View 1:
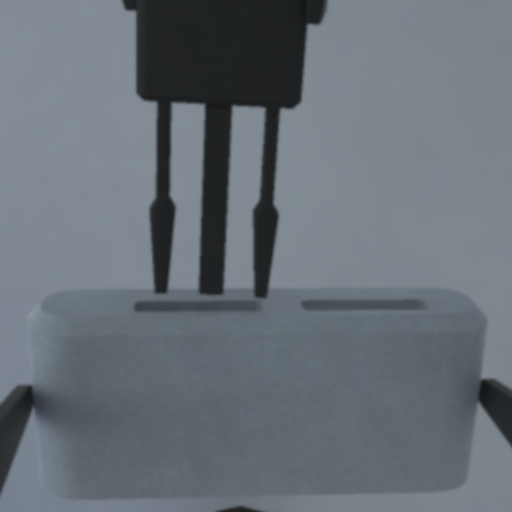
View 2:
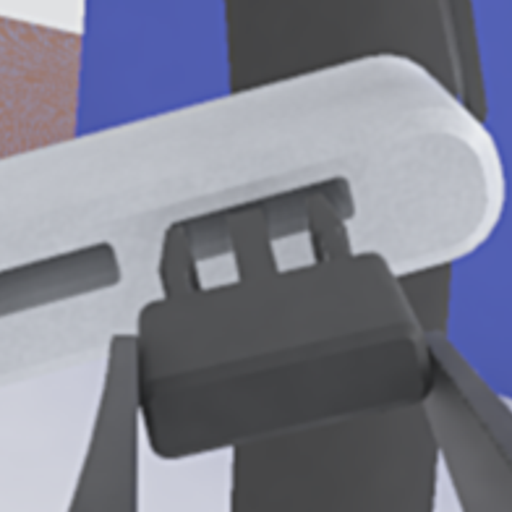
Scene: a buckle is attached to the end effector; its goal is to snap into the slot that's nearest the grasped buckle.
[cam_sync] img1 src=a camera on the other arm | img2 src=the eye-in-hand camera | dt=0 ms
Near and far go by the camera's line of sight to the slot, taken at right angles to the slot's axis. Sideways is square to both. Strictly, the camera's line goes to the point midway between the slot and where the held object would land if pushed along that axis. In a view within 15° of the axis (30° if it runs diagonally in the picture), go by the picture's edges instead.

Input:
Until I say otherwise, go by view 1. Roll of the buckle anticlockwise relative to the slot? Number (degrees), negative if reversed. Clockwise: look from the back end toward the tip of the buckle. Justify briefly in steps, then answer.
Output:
Across its tip, its midline runs from (155, 288) to (266, 293)
Matched to the slot, that would run from (155, 289) to (266, 293)
So it's rolled about 2° clockwise
Final answer: -2

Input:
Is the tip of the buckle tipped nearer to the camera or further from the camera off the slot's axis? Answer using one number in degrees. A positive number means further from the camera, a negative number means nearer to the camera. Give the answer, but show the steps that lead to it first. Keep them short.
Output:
Tip at (211, 291)
30 mm back along its center line: (218, 99)
If it were straight, that would be at (210, 97)
The difference has a component of 1.1 px nearer to the camera
At about 0.73 px/mm, that's 1.1 / 0.73 = 1.5 mm
Its back end leans asin(1.5 / 30) = 3° that way, so its tip points further from the camera
Final answer: +3

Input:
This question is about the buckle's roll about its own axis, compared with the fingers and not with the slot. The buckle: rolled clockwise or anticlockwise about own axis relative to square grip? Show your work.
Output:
Across its tip, its midline runs from (155, 288) to (266, 293)
Square in the fingers, that would run from (157, 284) to (265, 298)
So it's rolled about 13° anticlockwise
Final answer: Anticlockwise

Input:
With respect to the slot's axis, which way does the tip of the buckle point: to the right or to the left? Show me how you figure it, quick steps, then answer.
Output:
Tip at (211, 291)
30 mm back along its center line: (218, 99)
If it were straight, that would be at (210, 97)
The difference has a component of 8.1 px to the right
At about 6.79 px/mm, that's 8.1 / 6.79 = 1.2 mm
Its back end leans asin(1.2 / 30) = 2° that way, so its tip points to the left
Final answer: Left

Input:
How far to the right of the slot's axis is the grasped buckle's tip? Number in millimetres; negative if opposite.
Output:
+2.0

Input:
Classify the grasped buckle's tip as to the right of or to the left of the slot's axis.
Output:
Right
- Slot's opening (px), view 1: (199, 306)
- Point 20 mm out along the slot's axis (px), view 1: (198, 182)
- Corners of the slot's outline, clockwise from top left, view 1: (135, 301), (261, 300), (264, 310), (133, 311)
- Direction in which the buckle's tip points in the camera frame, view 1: [-0.06, 0.90, 0.42]
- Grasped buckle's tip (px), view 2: (247, 229)
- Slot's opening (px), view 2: (262, 220)
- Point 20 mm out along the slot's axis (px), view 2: (286, 277)
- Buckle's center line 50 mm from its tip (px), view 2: (284, 383)
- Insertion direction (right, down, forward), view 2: [-0.13, -0.33, 0.94]
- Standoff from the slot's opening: 2.6 mm
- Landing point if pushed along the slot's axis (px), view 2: (244, 222)
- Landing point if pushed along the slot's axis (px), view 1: (211, 306)

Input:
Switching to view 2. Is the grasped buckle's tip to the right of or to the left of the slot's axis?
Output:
Left

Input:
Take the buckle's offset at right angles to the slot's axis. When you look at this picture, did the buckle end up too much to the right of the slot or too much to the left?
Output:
left
